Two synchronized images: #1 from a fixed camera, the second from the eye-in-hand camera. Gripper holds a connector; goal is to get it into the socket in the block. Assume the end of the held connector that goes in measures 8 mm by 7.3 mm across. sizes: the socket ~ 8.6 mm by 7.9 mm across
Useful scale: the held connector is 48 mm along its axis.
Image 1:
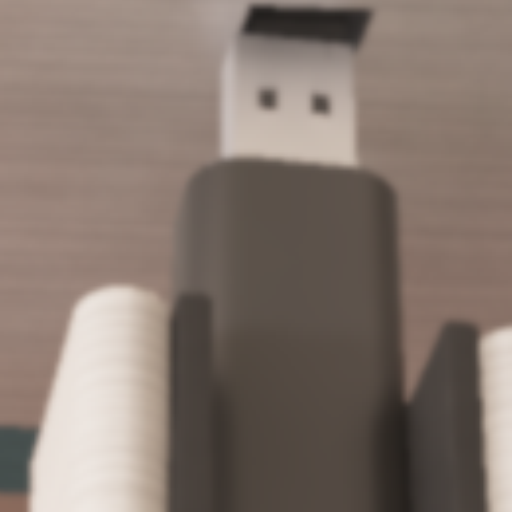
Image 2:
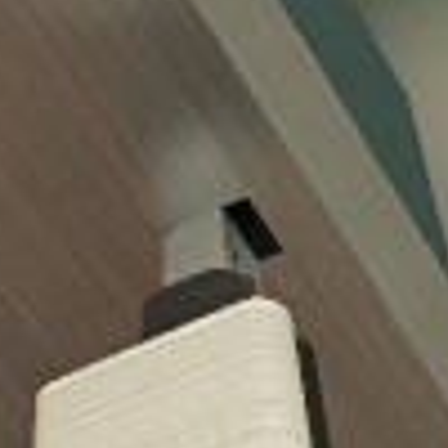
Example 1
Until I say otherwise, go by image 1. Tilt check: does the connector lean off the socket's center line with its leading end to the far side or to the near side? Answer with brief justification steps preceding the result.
Leading end at (281, 70)
30 mm back along its center line: (287, 434)
If it were straight, that would be at (326, 448)
The difference has a component of 16.0 px to the near side
At about 7.56 px/mm, that's 16.0 / 7.56 = 2.1 mm
Its tail end leans asin(2.1 / 30) = 4° that way, so its leading end points to the far side
Final answer: far side

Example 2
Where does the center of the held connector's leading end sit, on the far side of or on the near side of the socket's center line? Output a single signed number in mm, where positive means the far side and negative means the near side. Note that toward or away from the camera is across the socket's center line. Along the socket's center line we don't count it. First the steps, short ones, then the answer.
Image 1: leading end at (281, 70), socket at (298, 41)
Image 2: leading end at (206, 246), socket at (231, 237)
Let g be the gap along the axis, d the offset away from image 1's camera, and s the offset to the right in image 1
s ≈ -1.4 mm
In image 1 it looks 1.8 mm out along the axis: 0.81 g + 0.59 d = 1.8
In image 2 it looks -2.5 mm across the axis (right is positive): -0.78 d + 0.63 s = -2.5
Solving: g = 0.7 mm, d = 2.1 mm
Final answer: +2.1

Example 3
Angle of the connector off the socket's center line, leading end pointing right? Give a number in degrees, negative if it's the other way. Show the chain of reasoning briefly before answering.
Leading end at (281, 70)
30 mm back along its center line: (287, 434)
If it were straight, that would be at (326, 448)
The difference has a component of 36.8 px left
At about 16.02 px/mm, that's 36.8 / 16.02 = 2.3 mm
Its tail end leans asin(2.3 / 30) = 4° that way, so its leading end points right
Final answer: +4

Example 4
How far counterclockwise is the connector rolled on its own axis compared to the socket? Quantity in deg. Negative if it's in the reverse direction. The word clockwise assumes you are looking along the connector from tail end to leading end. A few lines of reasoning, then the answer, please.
Across its leading end, its midline runs from (223, 64) to (339, 76)
Matched to the socket, that would run from (223, 63) to (339, 77)
So it's rolled about 1° counterclockwise
Final answer: +1
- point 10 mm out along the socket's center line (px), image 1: (313, 162)
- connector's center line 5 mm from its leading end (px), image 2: (210, 279)
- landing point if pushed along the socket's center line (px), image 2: (206, 241)
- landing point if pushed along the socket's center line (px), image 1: (280, 62)

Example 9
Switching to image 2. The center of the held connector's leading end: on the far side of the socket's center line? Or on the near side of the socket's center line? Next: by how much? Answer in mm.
far side, 0.3 mm
